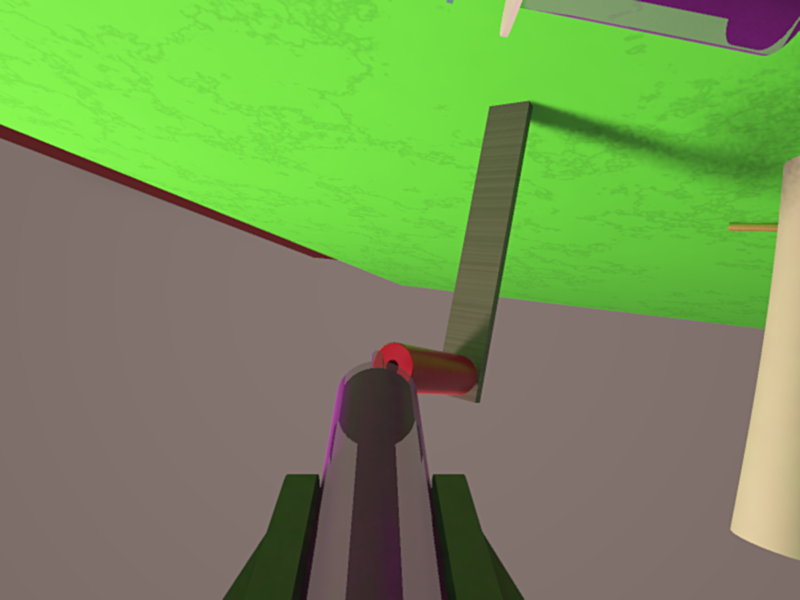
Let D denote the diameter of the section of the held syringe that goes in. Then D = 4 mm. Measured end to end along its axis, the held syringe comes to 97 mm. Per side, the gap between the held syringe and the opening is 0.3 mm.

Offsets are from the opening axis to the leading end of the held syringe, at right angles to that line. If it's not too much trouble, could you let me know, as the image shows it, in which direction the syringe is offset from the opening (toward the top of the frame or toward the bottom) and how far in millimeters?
Toward the top of the frame, 2.7 mm
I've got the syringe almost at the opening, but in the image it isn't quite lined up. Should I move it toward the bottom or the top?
bottom
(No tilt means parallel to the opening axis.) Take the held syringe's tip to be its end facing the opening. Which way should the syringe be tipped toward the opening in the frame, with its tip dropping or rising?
dropping
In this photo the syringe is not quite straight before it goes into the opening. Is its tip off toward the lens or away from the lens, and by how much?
Away from the lens, 39°
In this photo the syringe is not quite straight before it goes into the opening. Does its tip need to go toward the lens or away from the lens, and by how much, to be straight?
Toward the lens, 39°
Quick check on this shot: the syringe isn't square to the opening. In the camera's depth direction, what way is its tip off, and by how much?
Away from the camera, 39°
